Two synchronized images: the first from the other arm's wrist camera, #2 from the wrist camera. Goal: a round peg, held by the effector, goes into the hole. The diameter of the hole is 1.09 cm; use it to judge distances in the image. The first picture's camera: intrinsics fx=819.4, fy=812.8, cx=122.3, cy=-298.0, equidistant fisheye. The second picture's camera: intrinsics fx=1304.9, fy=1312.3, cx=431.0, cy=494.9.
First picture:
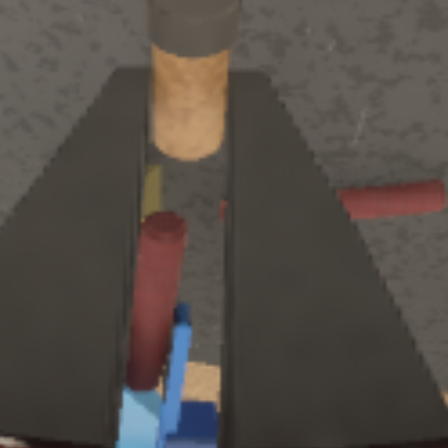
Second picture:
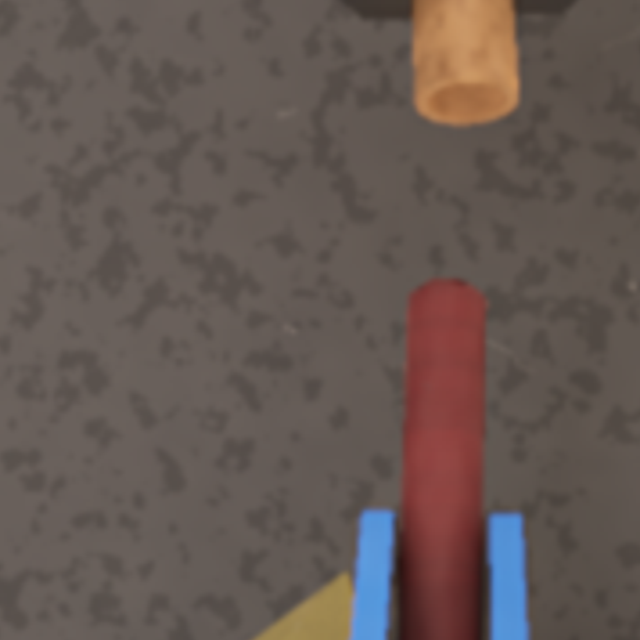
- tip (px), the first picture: [165, 221]
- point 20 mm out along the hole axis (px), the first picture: [184, 195]
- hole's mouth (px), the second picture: [466, 101]
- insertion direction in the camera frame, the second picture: [-0.04, -0.99, 0.16]
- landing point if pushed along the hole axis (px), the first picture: [167, 142]
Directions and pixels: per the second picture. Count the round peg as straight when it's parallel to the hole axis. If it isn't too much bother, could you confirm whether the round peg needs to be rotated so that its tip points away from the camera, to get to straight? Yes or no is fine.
No
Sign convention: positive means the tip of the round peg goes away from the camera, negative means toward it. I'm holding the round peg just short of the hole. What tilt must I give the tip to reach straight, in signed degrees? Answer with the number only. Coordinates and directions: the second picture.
-7
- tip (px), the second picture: [447, 289]
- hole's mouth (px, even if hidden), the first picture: [187, 135]
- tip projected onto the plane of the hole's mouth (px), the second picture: [438, 94]
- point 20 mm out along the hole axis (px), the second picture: [473, 242]
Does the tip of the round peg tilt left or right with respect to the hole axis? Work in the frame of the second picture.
right
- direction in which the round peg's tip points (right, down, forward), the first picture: [0.06, -0.98, -0.17]
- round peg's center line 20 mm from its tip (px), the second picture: [443, 435]
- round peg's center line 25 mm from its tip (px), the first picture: [155, 288]
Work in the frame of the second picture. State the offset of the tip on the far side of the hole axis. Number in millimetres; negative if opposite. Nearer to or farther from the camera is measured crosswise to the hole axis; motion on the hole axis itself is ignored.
-2.6
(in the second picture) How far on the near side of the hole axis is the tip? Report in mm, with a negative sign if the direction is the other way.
2.6
